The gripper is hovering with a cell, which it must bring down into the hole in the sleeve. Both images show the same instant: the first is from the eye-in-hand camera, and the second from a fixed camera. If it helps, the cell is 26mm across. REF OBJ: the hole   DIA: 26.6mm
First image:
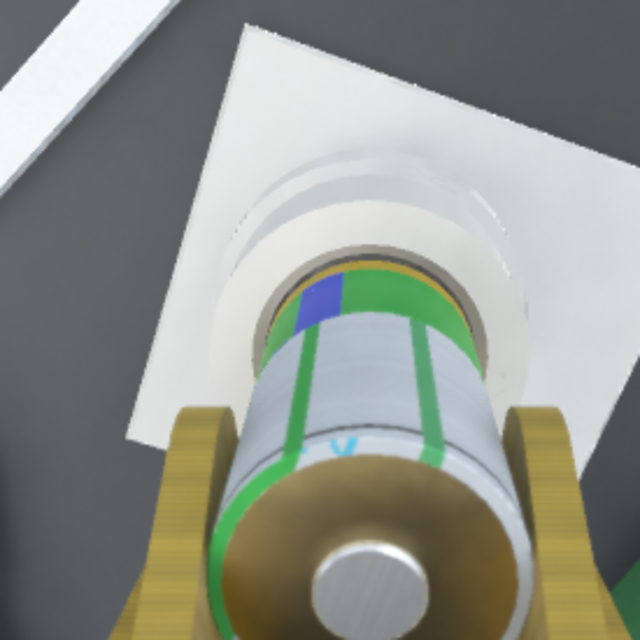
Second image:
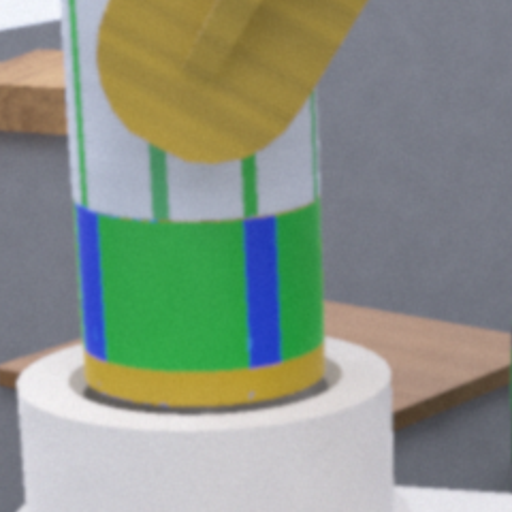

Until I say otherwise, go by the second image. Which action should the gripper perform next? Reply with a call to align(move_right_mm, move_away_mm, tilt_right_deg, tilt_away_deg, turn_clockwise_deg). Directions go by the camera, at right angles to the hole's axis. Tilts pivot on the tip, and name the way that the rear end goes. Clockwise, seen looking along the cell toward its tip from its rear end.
align(0.0, 0.0, 0, 0, 0)
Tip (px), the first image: (370, 360)
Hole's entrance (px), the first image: (370, 359)
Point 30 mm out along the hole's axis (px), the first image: (370, 470)
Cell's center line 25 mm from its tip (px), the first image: (370, 448)
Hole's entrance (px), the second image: (206, 376)
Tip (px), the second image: (206, 374)
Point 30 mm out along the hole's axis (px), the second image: (192, 102)
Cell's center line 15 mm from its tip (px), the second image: (199, 240)
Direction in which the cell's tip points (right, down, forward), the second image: [-0.02, 0.94, 0.35]
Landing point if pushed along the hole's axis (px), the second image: (206, 376)
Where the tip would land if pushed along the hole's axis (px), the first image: (370, 359)
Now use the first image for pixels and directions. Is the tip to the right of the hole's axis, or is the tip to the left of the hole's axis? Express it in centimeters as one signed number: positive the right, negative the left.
0.0
